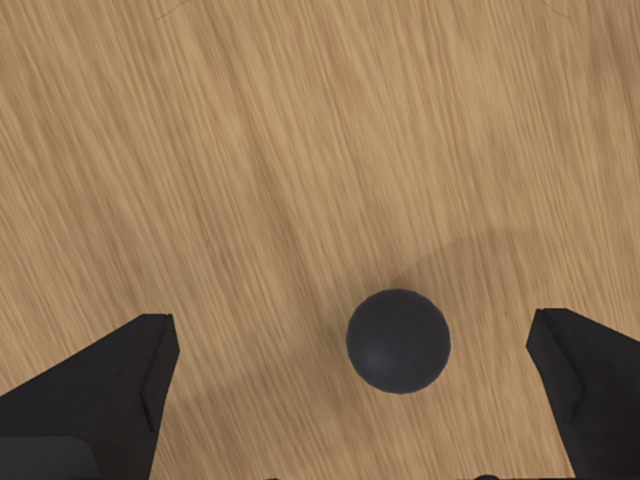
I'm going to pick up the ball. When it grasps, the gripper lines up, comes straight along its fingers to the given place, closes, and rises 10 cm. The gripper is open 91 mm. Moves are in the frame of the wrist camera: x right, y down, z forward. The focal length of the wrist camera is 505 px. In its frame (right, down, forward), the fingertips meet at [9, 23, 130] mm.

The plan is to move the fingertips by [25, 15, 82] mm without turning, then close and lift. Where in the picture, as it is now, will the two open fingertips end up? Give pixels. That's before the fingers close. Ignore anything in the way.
[290, 332] and [506, 329]

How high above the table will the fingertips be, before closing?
16 mm

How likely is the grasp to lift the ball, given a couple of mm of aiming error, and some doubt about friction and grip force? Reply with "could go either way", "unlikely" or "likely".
likely

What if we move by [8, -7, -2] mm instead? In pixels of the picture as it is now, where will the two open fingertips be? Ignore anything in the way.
[206, 307] and [564, 302]

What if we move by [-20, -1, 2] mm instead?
[101, 326] and [450, 321]
